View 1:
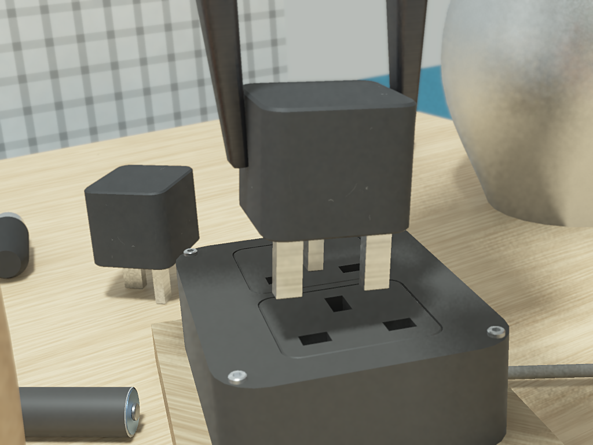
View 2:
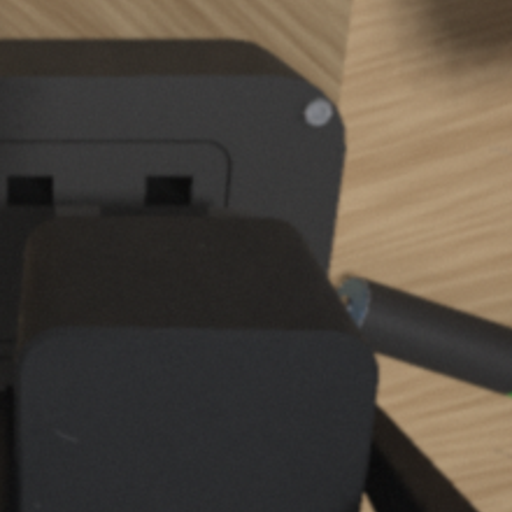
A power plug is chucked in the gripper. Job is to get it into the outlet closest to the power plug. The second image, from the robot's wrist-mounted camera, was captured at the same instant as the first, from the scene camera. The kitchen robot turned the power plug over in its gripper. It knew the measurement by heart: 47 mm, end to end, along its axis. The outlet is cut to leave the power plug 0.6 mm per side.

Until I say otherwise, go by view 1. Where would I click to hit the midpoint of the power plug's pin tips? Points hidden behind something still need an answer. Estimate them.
(319, 277)
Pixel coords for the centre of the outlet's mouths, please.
(346, 315)
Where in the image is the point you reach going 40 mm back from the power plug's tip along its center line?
(323, 121)
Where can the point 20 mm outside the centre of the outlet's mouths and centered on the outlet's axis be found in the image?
(343, 243)
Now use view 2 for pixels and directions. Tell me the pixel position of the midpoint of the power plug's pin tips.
(150, 276)
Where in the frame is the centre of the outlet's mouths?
(97, 245)
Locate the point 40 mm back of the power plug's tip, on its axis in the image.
(181, 433)
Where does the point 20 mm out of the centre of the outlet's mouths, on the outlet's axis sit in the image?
(112, 302)
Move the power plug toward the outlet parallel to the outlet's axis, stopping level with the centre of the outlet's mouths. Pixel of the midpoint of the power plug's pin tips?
(138, 244)
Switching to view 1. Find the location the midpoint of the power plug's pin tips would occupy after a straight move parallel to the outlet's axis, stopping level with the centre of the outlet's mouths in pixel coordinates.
(321, 319)
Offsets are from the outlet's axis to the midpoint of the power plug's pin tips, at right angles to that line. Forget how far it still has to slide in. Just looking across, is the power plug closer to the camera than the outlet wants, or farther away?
closer
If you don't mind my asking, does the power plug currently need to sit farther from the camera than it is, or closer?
farther
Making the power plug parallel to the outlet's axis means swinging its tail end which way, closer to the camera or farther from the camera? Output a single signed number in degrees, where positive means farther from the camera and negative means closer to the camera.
-1
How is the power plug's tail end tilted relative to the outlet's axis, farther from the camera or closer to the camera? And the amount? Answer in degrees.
farther, 1 degree
